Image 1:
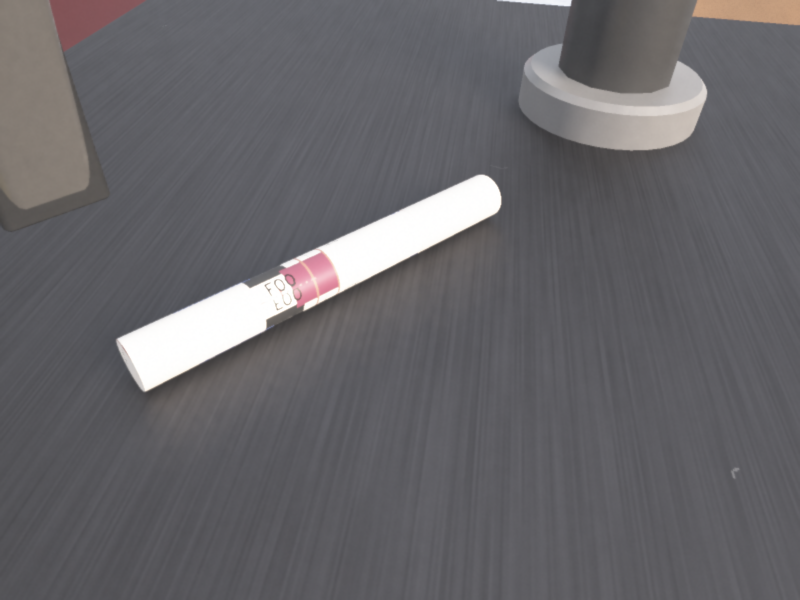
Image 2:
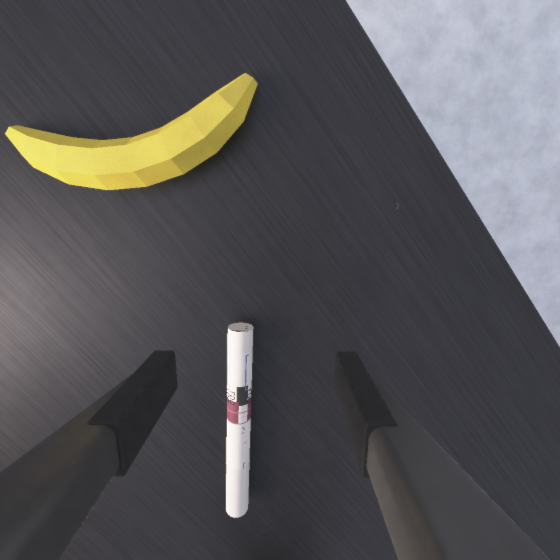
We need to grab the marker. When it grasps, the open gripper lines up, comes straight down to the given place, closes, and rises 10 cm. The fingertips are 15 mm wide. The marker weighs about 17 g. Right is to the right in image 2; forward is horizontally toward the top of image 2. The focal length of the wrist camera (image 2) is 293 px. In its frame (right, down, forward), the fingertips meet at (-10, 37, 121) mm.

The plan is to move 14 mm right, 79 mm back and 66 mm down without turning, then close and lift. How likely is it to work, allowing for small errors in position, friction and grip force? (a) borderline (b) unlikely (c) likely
b

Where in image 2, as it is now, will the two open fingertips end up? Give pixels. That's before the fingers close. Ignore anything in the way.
(238, 425) and (333, 425)

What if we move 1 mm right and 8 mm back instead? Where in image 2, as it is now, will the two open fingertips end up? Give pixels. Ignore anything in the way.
(180, 388) and (336, 389)

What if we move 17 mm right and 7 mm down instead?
(221, 361) and (370, 362)
